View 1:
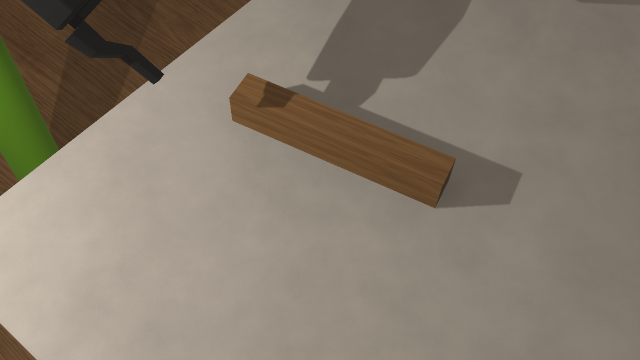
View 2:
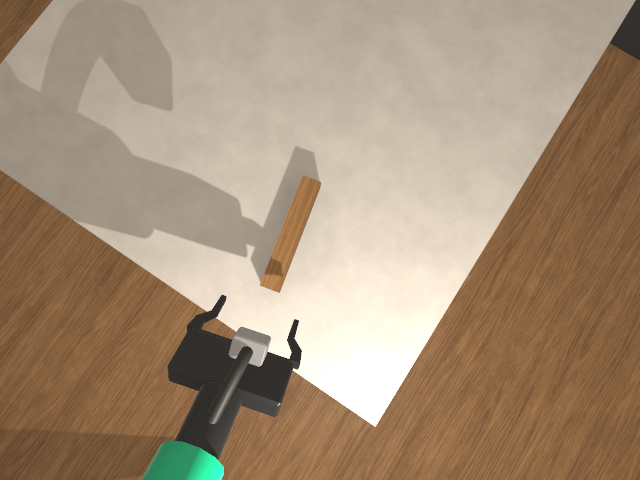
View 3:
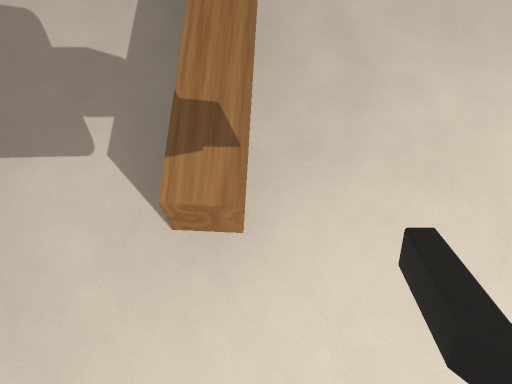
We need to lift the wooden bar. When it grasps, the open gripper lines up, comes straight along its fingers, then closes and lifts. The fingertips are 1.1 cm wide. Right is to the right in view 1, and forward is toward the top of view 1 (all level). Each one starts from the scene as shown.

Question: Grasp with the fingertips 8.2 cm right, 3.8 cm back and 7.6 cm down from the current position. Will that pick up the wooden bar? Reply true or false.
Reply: true

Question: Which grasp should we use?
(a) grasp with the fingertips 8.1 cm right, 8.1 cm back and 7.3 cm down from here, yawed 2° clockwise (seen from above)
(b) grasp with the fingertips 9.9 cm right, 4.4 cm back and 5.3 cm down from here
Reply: (b)

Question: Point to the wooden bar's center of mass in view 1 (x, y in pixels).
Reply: (338, 138)

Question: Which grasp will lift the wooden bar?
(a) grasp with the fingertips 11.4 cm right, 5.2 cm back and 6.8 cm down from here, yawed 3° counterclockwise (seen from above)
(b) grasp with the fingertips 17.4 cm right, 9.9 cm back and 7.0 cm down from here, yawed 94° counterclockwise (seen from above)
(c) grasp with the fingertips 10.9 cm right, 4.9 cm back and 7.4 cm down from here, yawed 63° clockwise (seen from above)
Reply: (a)

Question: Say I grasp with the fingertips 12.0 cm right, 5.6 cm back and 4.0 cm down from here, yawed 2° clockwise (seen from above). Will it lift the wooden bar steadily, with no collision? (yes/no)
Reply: no

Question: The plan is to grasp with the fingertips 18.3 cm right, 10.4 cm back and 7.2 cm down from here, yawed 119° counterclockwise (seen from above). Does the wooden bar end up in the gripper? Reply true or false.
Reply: false

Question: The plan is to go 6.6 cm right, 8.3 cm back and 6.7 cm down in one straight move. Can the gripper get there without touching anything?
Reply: No.

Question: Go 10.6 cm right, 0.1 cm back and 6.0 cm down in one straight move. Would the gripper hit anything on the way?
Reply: Yes

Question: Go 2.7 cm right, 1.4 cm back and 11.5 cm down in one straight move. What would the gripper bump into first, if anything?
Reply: The table

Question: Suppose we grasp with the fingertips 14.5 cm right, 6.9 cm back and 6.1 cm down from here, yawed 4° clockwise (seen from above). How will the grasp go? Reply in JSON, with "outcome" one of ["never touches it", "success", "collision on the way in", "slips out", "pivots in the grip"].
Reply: {"outcome": "success"}

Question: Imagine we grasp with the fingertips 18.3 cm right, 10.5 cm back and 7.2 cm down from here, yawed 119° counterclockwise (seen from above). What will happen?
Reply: A finger catches its edge, and pushes it aside.

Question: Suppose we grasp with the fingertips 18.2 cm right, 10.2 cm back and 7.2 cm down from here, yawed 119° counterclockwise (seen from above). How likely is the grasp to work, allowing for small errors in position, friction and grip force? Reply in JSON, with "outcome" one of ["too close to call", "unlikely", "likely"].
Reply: {"outcome": "unlikely"}

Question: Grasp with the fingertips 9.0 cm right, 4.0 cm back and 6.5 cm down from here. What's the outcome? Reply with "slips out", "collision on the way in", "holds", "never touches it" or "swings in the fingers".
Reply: holds

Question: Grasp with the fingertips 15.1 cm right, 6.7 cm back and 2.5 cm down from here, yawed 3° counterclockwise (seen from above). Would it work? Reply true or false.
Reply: false

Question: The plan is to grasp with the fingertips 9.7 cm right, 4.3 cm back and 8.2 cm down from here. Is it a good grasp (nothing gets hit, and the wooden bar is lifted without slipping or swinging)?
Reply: No
